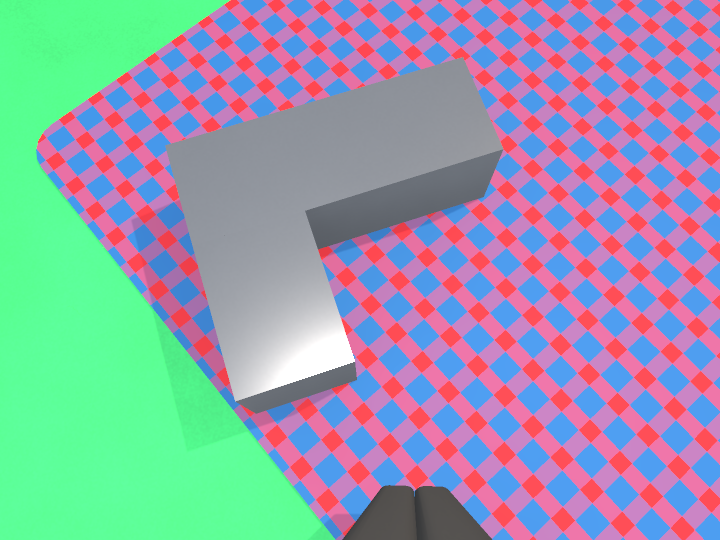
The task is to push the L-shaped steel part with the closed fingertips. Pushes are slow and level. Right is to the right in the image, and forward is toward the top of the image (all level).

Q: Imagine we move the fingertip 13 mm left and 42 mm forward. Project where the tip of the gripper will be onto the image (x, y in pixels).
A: (352, 315)

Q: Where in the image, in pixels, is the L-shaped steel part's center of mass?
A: (318, 218)

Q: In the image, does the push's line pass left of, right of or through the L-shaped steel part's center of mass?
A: Through it

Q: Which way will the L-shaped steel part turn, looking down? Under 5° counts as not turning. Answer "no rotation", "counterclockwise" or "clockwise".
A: no rotation

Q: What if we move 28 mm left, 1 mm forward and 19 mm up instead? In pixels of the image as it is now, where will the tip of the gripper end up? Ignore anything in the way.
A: (269, 500)
